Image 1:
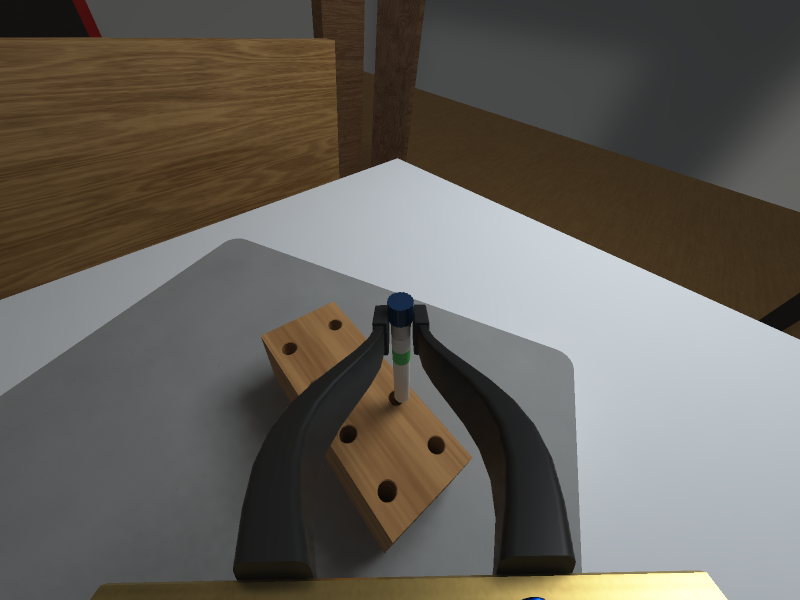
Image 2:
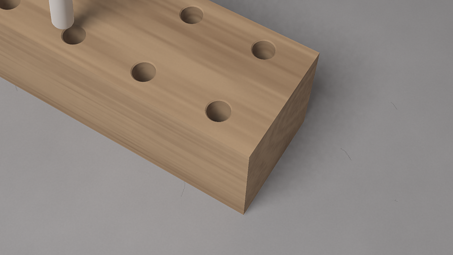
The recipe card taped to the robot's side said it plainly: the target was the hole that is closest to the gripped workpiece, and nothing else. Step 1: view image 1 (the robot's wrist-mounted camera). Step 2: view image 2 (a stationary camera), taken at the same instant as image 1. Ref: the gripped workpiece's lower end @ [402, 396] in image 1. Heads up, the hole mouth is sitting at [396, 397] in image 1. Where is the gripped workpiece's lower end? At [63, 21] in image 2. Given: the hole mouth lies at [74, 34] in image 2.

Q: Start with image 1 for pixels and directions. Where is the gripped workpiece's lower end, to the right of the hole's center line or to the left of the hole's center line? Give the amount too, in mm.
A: right, 3 mm
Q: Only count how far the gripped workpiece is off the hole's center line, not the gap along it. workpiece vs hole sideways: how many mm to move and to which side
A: 3 mm, left
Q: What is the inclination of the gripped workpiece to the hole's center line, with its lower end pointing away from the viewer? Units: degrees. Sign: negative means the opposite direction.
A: 0
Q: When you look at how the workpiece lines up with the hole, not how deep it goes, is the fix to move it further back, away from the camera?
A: Yes
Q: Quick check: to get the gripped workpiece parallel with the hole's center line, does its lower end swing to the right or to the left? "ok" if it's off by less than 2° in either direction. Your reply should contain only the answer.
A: left
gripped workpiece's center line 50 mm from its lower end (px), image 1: [401, 345]
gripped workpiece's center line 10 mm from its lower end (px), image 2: [61, 4]
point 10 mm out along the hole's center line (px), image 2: [69, 18]
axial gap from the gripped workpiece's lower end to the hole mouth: 7 mm
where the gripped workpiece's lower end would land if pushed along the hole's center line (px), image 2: [66, 32]
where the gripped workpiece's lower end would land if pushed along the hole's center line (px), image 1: [400, 401]
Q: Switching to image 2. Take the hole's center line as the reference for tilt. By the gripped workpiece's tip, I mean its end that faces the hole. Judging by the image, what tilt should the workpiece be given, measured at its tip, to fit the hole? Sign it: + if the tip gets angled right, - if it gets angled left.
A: 7°
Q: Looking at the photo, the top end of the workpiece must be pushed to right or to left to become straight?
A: left
